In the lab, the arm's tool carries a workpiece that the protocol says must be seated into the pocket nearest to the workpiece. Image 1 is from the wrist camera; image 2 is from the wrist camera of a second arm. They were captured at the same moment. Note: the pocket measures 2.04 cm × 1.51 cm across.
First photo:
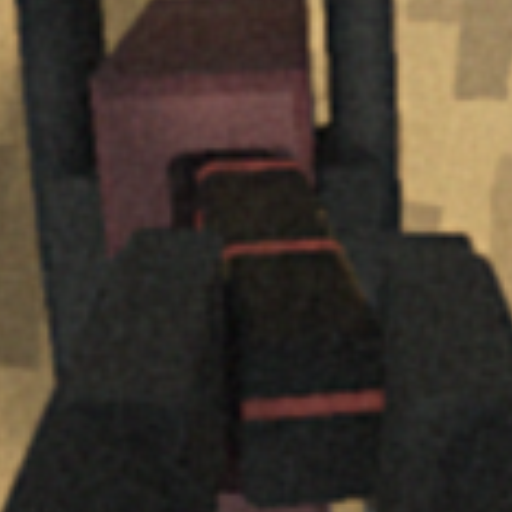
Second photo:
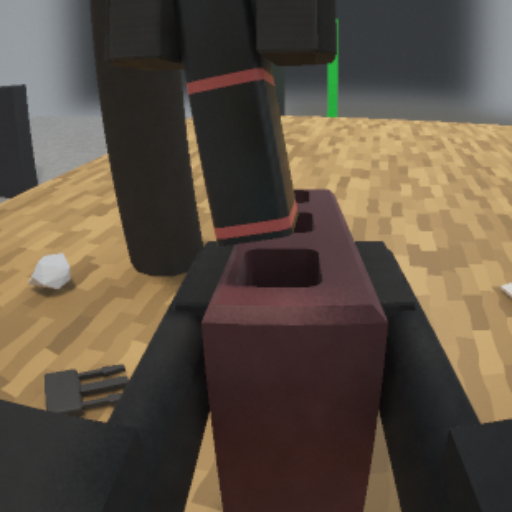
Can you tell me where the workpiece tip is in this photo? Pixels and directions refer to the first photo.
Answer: [250, 227]
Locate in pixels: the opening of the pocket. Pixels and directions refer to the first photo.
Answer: [228, 223]
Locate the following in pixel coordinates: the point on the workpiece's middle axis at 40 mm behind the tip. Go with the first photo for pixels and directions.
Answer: [304, 395]
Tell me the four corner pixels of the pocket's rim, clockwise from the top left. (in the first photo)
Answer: [165, 151], [282, 146], [290, 291], [177, 295]
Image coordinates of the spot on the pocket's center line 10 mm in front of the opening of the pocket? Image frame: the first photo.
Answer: [223, 252]
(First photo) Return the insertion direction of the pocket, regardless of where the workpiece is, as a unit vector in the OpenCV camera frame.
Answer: [0.04, -0.20, 0.98]
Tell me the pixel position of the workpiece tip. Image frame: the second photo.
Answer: [260, 228]
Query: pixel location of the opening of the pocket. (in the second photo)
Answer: [280, 265]
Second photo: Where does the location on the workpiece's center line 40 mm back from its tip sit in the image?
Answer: [221, 10]
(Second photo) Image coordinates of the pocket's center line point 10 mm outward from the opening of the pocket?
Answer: [279, 214]
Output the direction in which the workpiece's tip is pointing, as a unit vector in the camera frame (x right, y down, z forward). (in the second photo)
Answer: [0.18, 0.98, 0.08]
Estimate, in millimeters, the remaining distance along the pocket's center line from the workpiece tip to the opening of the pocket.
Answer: 8.1 mm
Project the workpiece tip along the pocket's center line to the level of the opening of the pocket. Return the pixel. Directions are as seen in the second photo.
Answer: [261, 270]
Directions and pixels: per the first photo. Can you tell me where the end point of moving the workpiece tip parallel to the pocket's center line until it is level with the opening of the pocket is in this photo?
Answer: [253, 205]
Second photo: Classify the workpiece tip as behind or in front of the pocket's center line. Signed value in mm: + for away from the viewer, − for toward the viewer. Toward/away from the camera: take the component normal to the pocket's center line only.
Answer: -2.1
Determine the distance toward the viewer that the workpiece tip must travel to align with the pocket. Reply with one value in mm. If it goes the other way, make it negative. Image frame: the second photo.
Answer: -2.1
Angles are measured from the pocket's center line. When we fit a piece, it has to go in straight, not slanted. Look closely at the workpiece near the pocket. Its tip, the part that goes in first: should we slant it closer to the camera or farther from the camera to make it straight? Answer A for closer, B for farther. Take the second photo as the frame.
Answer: B
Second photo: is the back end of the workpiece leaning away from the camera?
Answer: yes
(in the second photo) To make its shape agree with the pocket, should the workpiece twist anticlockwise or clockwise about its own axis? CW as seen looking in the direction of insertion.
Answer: anticlockwise
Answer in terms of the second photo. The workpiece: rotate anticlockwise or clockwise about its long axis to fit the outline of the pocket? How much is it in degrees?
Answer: anticlockwise, 3°
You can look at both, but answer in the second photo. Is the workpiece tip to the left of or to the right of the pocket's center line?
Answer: left
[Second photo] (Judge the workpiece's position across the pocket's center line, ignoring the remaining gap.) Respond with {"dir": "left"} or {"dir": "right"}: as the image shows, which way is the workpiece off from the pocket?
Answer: {"dir": "left"}
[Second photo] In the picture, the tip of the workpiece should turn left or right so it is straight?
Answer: left
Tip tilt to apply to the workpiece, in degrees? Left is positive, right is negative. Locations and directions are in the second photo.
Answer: +10°
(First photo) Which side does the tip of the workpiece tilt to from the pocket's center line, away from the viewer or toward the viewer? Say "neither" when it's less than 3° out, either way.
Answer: neither
